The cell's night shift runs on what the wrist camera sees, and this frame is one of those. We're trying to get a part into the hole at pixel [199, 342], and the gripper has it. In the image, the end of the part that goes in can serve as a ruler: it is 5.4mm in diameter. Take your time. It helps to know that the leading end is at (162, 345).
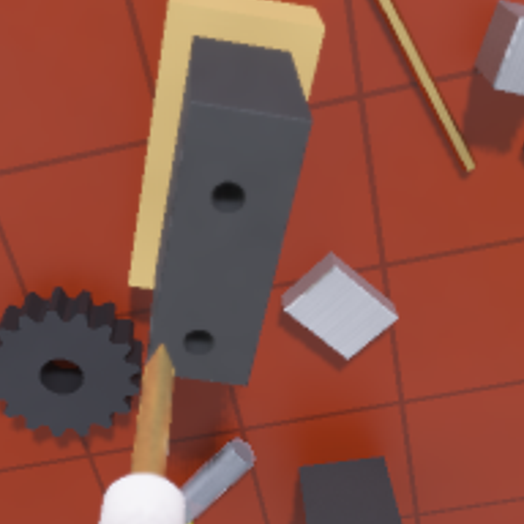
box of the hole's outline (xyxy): [183, 329, 214, 355]
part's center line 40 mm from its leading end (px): (145, 497)
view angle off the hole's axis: 36°
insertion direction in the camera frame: [0.00, -0.50, 0.86]
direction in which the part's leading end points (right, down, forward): [0.02, -0.48, 0.88]
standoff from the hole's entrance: 16.1 mm
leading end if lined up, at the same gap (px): (198, 390)
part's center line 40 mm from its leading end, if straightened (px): (151, 503)
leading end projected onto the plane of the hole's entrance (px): (165, 300)

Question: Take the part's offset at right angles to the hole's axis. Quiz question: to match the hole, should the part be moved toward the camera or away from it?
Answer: Away from it

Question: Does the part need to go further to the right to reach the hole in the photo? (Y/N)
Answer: Y
